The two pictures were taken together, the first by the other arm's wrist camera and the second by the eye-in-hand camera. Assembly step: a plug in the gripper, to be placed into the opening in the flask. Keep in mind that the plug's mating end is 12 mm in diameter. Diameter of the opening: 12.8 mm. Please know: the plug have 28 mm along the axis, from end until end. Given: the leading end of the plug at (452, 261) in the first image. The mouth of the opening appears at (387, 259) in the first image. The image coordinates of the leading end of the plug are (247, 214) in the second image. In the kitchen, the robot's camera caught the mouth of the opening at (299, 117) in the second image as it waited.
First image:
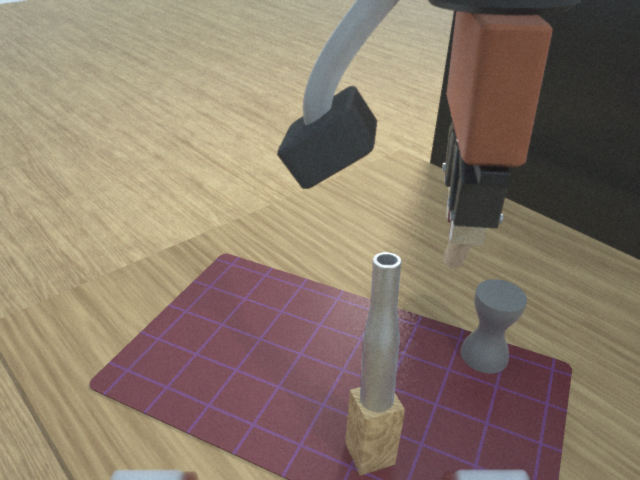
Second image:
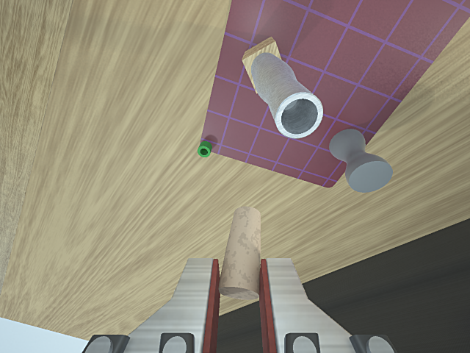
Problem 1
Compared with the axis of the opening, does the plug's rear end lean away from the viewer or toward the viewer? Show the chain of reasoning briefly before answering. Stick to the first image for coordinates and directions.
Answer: Tip at (452, 261)
10 mm back along its center line: (458, 247)
If it were straight, that would be at (454, 245)
The difference has a component of 1.1 px toward the viewer
At about 0.96 px/mm, that's 1.1 / 0.96 = 1.1 mm
Its rear end leans asin(1.1 / 10) = 6° that way, so its tip points away from the viewer
Answer: Toward

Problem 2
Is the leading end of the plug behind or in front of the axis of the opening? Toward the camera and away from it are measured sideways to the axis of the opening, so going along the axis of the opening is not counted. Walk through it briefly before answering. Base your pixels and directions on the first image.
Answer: The first image: tip at (452, 261), opening at (387, 259)
The second image: tip at (247, 214), opening at (299, 117)
Let g be the gap along the axis, d the offset away from the first image's camera, and s the offset to the right in the first image
s ≈ 36.0 mm
In the first image it looks 1.7 mm out along the axis: 0.84 g + 0.54 d - 0.03 s = 1.7
In the second image it looks -36.2 mm across the axis (right is positive): 0.7 d - 0.71 s = -36.2
Solving: g = 13.1 mm, d = -15.2 mm
Answer: In front

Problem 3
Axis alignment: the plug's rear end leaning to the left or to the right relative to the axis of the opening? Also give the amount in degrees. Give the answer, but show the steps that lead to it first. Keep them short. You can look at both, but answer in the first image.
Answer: Tip at (452, 261)
10 mm back along its center line: (458, 247)
If it were straight, that would be at (454, 245)
The difference has a component of 3.8 px to the right
At about 1.93 px/mm, that's 3.8 / 1.93 = 2.0 mm
Its rear end leans asin(2.0 / 10) = 12° that way, so its tip points to the left
Answer: 12° right
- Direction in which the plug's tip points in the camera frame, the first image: [-0.17, 0.76, 0.63]
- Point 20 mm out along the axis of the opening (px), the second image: (317, 142)
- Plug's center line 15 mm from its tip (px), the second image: (243, 250)
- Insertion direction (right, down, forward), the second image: [0.00, -0.57, 0.82]
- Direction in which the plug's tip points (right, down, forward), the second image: [0.13, -0.71, 0.69]
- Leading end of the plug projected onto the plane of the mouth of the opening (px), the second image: (246, 192)
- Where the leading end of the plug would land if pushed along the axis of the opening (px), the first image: (449, 281)

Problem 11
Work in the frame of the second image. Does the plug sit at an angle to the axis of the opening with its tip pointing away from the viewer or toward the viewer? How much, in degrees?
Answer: 9° toward

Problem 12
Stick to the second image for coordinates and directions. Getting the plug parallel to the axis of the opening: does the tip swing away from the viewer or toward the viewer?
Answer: Away
